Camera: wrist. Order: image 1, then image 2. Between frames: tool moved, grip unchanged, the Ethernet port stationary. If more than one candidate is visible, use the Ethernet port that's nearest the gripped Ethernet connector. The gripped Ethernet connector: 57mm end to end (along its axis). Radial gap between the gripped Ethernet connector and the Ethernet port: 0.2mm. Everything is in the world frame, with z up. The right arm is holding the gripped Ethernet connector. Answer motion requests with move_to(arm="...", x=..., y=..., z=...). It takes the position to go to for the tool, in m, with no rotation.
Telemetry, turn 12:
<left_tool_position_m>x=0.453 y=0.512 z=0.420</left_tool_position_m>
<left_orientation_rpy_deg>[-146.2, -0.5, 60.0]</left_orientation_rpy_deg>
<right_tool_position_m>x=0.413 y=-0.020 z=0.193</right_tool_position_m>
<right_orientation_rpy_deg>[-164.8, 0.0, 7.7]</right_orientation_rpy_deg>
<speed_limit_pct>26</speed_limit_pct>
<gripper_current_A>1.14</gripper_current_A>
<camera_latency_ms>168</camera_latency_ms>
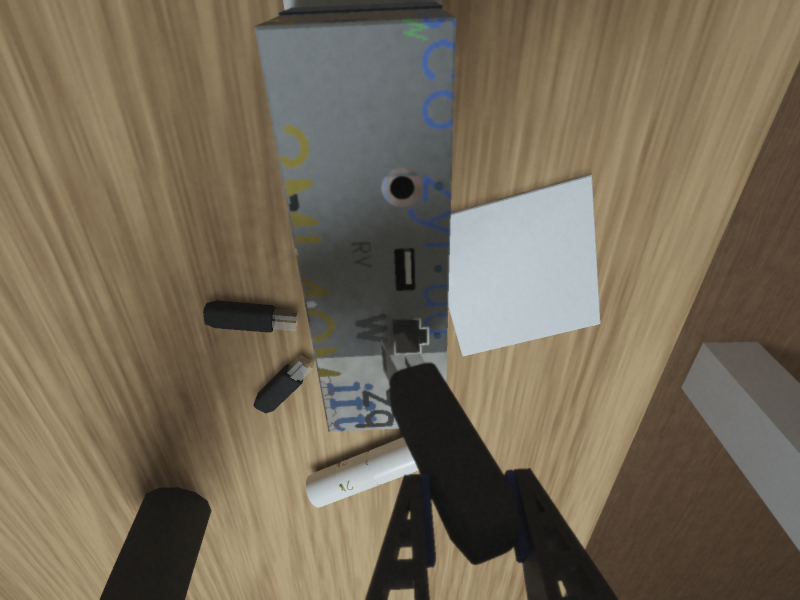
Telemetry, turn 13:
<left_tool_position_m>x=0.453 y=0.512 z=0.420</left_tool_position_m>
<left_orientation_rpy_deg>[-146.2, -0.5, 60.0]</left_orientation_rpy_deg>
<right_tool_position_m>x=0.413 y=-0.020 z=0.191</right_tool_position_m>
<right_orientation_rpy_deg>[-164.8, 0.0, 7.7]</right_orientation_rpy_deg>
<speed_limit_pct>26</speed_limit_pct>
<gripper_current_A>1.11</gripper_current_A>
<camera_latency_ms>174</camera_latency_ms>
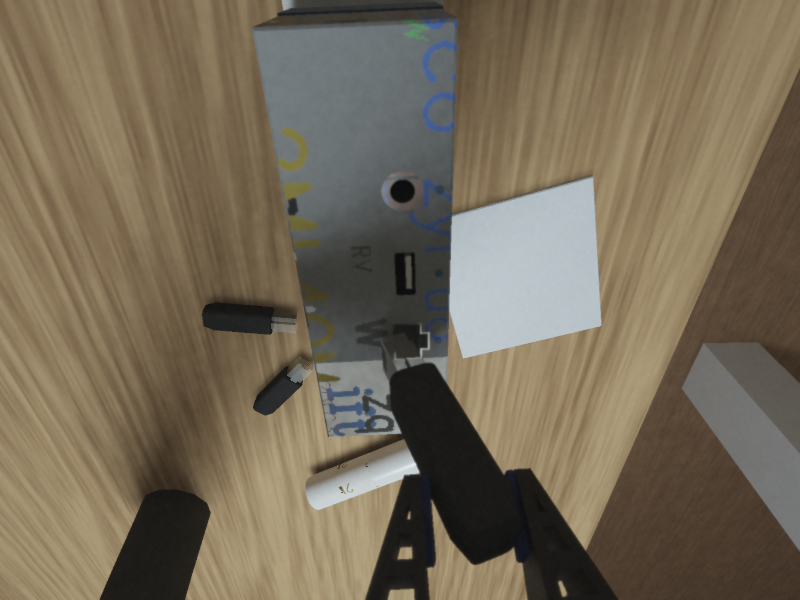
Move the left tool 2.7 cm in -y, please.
move_to(arm="left", x=0.453, y=0.485, z=0.420)
